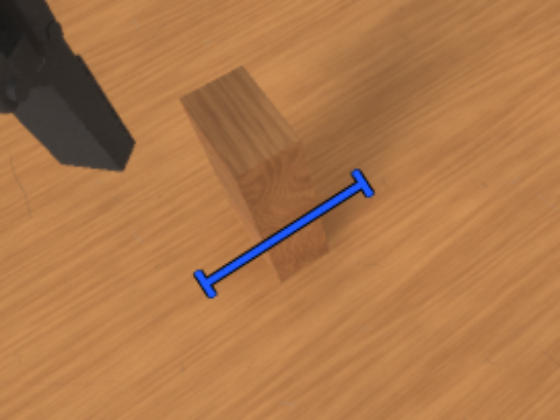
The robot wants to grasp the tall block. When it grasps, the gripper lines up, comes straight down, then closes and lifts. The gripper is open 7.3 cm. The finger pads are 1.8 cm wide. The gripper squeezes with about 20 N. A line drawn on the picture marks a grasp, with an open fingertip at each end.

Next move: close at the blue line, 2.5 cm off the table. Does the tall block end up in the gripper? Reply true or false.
true
